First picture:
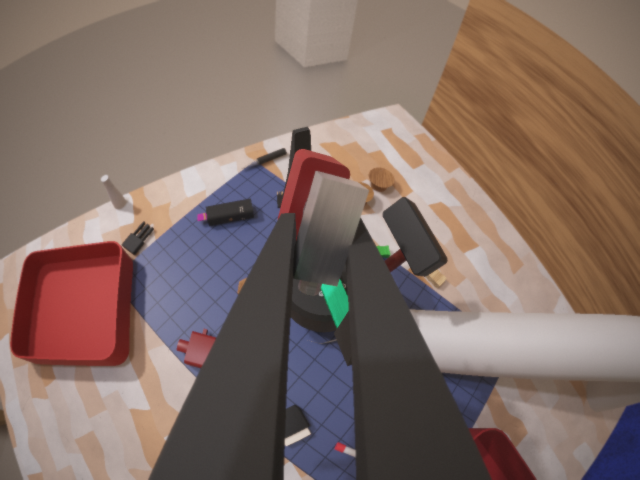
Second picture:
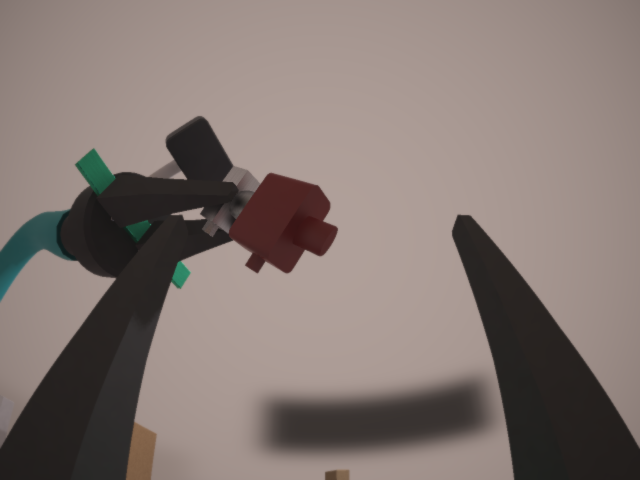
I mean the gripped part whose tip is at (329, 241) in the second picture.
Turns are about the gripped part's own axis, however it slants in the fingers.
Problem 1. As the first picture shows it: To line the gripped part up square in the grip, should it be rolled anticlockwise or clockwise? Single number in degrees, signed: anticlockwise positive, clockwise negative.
16

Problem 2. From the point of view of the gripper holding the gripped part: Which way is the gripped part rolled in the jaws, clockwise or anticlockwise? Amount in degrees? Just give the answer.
Clockwise, 16 deg

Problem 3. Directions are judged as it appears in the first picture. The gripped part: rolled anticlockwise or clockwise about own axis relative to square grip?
Clockwise
